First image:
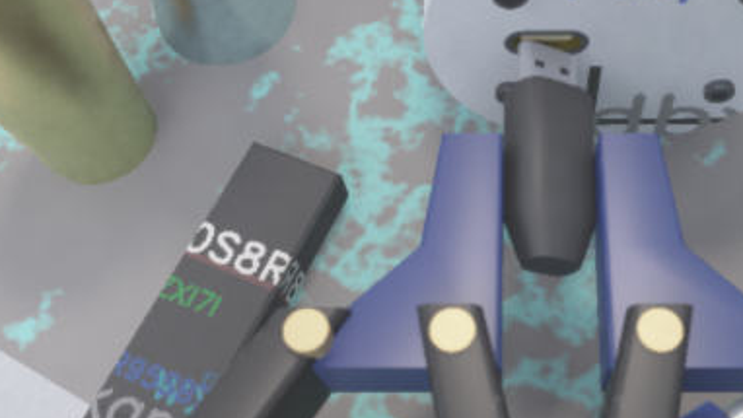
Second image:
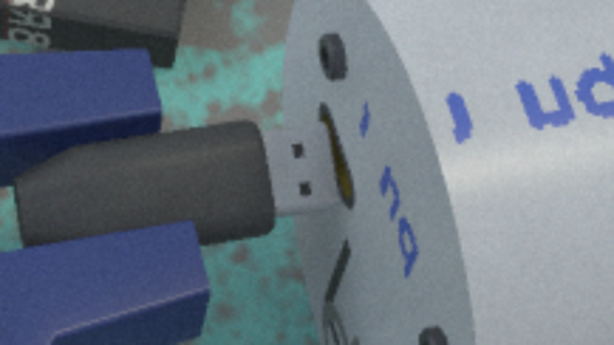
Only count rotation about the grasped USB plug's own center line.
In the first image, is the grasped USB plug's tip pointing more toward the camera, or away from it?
Away
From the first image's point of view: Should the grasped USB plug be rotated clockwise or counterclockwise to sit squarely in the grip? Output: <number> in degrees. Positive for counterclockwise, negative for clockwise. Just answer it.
28
